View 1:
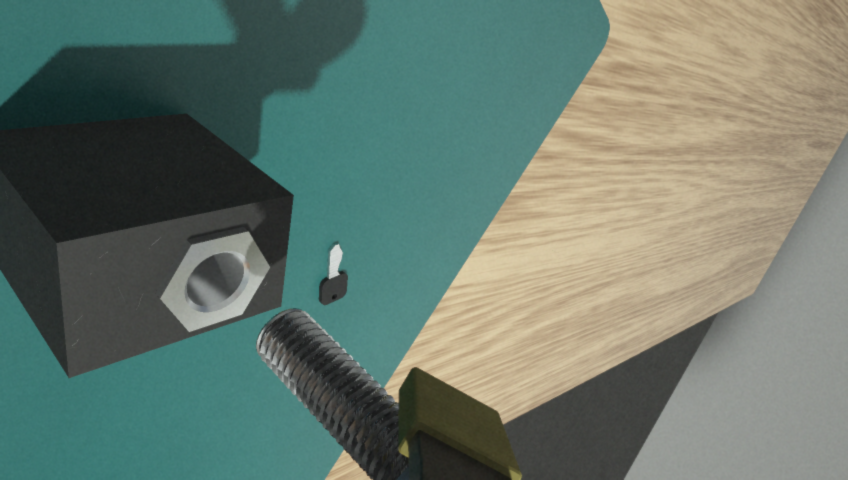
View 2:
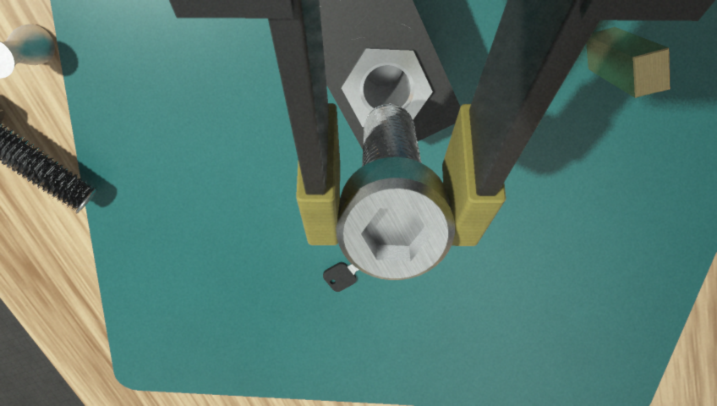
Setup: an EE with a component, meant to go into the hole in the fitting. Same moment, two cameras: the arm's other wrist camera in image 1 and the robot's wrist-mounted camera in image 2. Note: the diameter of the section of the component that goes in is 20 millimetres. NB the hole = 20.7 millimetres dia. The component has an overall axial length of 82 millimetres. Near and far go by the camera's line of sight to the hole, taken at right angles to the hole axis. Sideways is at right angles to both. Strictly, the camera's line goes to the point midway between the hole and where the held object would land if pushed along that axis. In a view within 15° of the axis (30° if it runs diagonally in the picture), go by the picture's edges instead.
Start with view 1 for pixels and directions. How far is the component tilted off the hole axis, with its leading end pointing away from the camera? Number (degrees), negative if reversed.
-2

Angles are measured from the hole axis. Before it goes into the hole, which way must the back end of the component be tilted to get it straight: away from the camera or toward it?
The back end must be tilted 2° toward the camera.

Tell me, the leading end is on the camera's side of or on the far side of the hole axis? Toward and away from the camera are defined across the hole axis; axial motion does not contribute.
Far side

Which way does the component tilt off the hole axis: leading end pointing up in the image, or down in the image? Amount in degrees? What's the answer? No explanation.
Up, 1°

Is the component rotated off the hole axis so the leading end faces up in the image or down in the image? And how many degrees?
Up, 1°
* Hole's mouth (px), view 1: (218,282)
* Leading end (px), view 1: (281,332)
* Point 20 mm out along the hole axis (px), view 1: (250,314)
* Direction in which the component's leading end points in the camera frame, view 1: [-0.68, -0.50, 0.54]
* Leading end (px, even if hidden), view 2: (389,127)
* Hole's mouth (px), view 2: (387,90)
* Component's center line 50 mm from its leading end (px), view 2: (392,182)
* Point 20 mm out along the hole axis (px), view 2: (389,103)
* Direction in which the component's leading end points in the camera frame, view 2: [0.03, -0.47, 0.88]
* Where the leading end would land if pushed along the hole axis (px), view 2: (385,105)
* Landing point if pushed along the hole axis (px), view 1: (234,286)
